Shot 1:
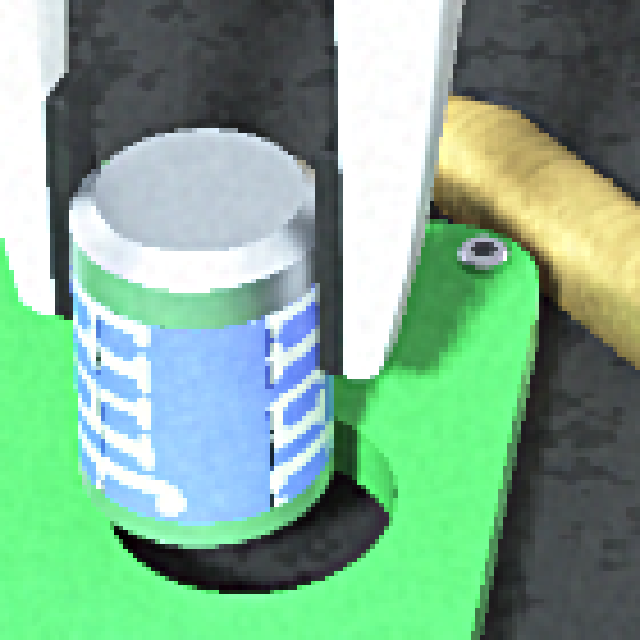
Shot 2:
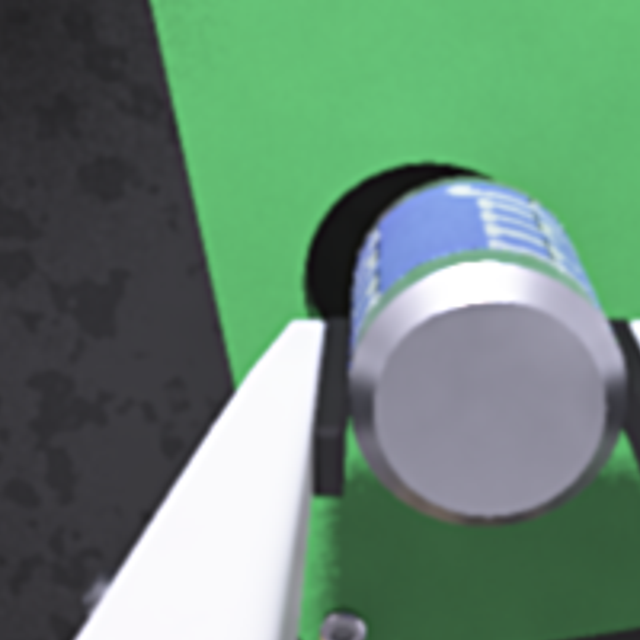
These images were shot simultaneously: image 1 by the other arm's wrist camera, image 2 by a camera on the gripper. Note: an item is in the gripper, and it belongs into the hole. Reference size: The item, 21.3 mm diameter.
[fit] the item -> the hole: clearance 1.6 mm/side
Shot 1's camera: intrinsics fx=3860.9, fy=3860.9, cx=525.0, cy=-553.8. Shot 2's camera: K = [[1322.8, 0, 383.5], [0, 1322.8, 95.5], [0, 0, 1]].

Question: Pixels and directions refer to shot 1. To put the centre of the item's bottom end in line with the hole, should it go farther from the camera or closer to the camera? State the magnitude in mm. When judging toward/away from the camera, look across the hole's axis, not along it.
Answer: 0.5 mm closer

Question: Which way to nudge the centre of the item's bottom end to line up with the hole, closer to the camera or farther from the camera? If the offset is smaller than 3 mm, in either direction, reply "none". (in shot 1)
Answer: none

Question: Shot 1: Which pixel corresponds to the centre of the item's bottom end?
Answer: [208, 480]

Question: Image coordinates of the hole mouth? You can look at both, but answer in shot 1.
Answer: [252, 495]

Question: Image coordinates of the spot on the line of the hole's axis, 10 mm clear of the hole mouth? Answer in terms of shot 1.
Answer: [250, 400]

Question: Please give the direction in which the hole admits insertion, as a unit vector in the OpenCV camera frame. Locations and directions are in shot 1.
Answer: [-0.01, 0.91, 0.42]

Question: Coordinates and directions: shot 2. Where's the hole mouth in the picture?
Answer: [427, 283]

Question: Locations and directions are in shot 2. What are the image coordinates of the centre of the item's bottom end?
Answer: [465, 279]

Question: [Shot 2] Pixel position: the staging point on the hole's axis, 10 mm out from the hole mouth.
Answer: [431, 320]

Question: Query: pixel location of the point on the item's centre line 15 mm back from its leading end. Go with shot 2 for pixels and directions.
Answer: [476, 337]

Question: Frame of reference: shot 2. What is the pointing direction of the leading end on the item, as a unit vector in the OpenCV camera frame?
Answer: [0.00, -0.19, 0.98]

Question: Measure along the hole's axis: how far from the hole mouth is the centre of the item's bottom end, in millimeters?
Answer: 1.5 mm

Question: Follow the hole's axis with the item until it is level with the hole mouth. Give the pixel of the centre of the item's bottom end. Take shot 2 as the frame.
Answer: [464, 274]

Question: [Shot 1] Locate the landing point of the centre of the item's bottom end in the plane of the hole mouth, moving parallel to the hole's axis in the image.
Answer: [208, 494]
